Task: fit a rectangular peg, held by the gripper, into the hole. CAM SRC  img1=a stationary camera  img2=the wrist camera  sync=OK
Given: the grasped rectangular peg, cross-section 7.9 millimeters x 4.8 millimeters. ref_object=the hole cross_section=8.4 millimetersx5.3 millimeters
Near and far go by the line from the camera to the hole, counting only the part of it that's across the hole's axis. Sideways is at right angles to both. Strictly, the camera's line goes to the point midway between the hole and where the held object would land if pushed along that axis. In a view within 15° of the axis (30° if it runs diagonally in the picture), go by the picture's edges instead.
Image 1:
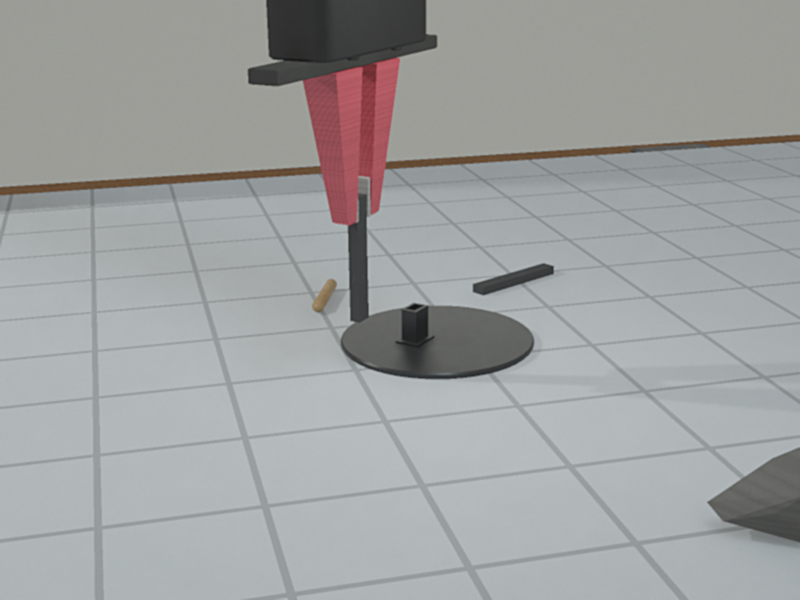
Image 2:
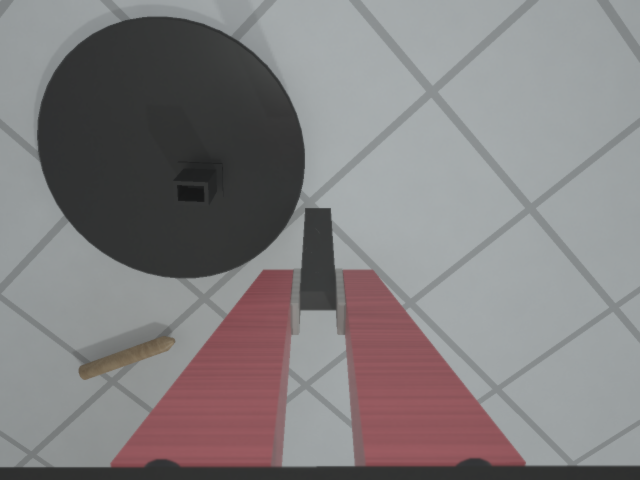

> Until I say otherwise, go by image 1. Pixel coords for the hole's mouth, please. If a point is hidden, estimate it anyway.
(414, 307)
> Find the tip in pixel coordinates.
(359, 319)
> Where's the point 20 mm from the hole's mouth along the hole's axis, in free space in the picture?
(414, 265)
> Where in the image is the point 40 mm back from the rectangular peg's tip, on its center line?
(357, 229)
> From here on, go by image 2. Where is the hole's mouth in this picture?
(190, 193)
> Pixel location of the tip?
(318, 215)
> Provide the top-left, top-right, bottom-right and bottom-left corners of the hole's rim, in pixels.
(177, 185), (204, 186), (204, 202), (177, 200)
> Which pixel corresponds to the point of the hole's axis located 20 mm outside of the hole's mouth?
(175, 215)
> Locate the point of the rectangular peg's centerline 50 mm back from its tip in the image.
(318, 291)
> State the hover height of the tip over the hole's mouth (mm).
6.1 mm
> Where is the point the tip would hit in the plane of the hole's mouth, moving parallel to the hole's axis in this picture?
(318, 209)
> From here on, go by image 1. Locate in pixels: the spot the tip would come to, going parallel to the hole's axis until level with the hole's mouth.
(359, 332)
